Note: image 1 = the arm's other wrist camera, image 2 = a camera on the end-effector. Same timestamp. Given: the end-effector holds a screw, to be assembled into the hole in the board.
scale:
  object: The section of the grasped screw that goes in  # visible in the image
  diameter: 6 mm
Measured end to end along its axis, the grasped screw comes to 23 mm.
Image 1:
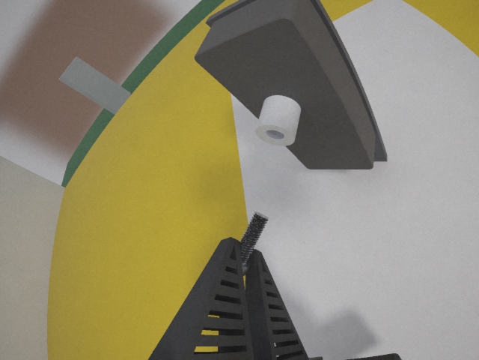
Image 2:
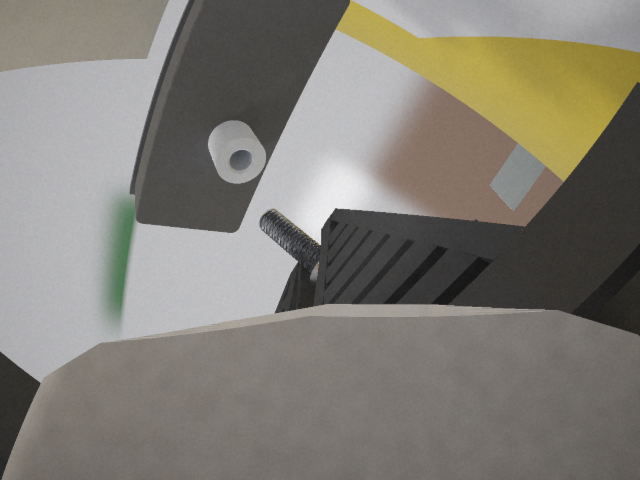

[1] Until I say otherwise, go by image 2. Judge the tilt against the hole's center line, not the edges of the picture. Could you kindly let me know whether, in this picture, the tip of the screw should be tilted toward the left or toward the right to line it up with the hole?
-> The tip should be tilted toward the right.

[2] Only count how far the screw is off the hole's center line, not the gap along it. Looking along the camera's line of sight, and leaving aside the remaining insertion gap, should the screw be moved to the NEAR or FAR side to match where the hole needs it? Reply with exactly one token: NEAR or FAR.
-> FAR

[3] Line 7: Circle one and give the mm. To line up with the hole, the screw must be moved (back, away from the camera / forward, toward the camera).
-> Back, away from the camera, 2.8 mm

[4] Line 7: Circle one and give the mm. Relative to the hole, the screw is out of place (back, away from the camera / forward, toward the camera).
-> Forward, toward the camera, 2.8 mm

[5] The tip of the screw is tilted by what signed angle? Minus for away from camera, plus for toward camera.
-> +10°

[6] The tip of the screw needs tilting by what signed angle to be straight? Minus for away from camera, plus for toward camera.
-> -10°

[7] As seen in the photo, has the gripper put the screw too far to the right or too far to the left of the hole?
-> It has put it too far to the left.
